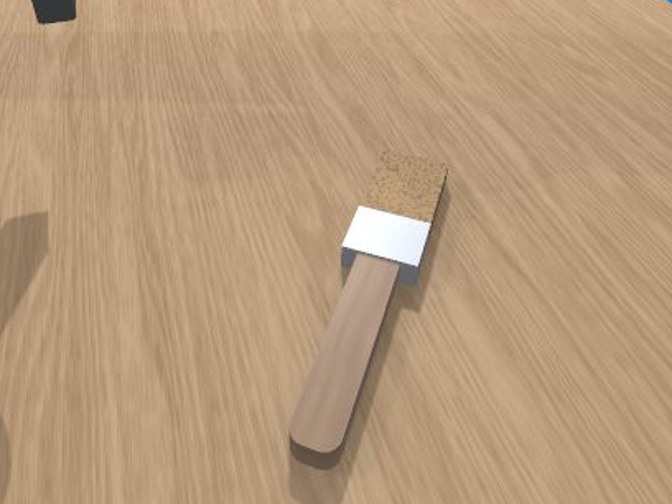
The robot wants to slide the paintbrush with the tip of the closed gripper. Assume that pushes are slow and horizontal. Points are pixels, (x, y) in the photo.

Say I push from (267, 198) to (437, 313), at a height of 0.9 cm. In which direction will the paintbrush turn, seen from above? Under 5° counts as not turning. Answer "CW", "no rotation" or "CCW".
CCW
